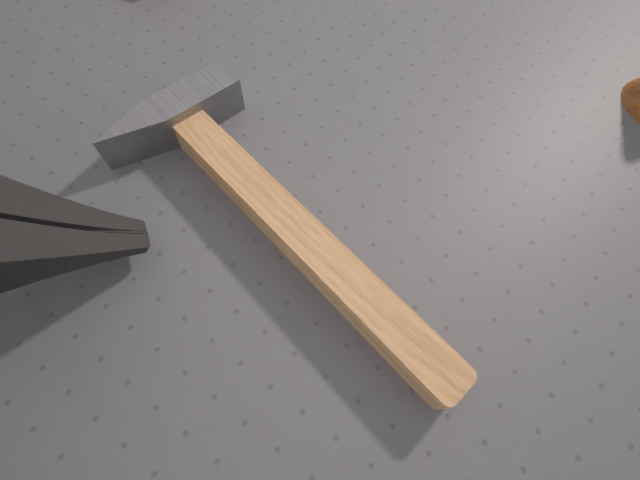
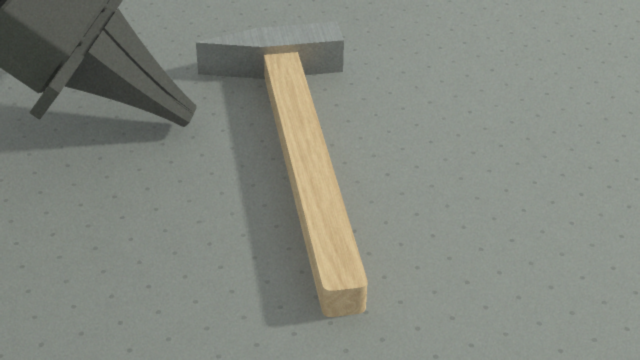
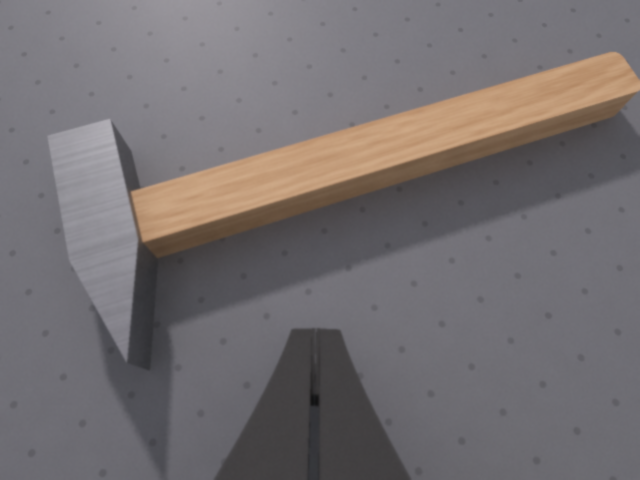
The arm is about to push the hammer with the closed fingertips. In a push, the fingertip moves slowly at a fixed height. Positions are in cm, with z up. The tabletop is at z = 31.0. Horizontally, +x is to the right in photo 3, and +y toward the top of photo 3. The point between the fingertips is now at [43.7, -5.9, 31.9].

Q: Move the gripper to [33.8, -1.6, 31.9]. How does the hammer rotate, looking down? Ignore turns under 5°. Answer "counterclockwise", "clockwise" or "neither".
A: clockwise

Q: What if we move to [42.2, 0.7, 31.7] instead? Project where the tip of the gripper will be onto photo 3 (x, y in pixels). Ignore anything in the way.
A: [278, 156]
